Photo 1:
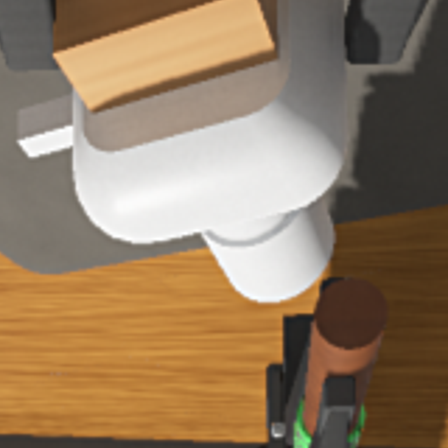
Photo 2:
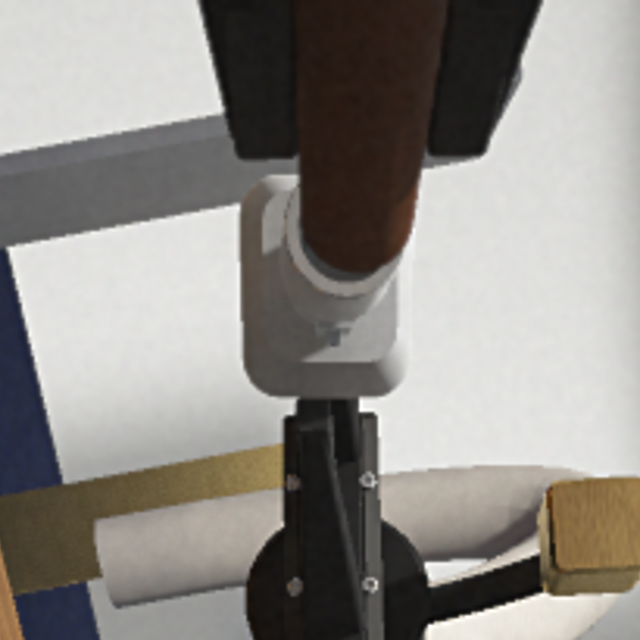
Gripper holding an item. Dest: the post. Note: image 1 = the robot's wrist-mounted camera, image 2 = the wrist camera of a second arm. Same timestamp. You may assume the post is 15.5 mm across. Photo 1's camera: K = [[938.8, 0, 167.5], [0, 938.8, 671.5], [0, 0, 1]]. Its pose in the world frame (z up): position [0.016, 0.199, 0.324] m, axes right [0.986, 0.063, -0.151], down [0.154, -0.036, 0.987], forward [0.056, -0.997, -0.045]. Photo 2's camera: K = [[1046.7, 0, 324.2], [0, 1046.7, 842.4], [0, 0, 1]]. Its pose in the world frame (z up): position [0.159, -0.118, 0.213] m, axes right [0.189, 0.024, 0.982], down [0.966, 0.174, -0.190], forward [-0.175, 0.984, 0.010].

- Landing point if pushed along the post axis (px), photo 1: (277, 317)

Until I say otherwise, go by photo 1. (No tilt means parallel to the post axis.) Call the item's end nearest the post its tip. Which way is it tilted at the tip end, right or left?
right

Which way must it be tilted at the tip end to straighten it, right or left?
left
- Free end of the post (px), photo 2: (357, 216)

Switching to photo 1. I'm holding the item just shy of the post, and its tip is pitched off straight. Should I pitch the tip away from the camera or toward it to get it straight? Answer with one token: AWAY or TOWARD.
AWAY

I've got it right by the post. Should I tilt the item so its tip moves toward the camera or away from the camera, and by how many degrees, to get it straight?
Tip away from the camera, 2.0°

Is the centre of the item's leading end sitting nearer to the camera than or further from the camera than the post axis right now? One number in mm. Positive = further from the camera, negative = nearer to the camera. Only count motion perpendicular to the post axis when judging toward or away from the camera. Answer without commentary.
-2

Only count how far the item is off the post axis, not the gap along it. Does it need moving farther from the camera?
Yes.
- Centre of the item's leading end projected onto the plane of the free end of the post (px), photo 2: (352, 103)
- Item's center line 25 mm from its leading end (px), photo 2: (333, 270)
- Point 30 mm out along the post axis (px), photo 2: (350, 327)
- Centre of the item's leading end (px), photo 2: (346, 229)
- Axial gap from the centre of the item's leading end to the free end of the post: 29 mm
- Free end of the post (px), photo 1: (350, 313)
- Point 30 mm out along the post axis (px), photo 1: (365, 240)
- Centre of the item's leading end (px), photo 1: (279, 248)
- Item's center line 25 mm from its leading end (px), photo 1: (238, 163)
